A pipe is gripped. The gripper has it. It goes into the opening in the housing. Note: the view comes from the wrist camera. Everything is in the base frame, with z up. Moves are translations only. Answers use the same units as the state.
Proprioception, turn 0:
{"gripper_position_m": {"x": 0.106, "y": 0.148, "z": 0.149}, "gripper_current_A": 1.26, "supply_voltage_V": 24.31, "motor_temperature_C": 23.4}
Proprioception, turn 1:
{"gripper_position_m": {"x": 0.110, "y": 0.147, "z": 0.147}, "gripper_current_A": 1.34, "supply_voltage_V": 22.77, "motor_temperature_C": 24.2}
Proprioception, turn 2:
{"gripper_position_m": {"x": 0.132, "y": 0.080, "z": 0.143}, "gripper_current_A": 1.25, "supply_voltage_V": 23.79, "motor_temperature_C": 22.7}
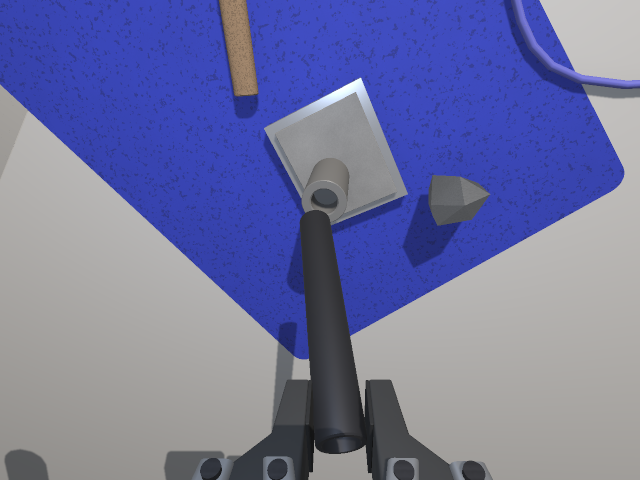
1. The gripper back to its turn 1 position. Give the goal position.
{"x": 0.110, "y": 0.147, "z": 0.147}

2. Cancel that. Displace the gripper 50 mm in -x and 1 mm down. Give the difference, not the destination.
{"x": -0.050, "y": 0.000, "z": -0.001}

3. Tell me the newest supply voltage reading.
23.79 V
